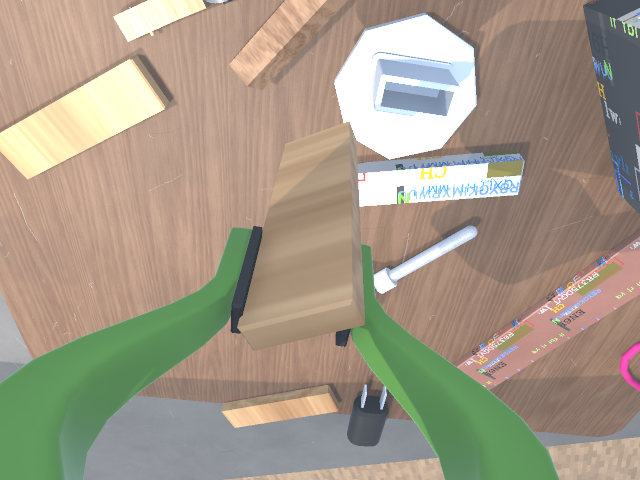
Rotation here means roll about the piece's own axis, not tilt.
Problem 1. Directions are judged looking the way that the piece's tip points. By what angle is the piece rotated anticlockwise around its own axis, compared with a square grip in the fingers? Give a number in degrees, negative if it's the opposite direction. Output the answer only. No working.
29
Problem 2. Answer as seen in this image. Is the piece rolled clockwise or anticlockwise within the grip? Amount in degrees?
Anticlockwise, 29°
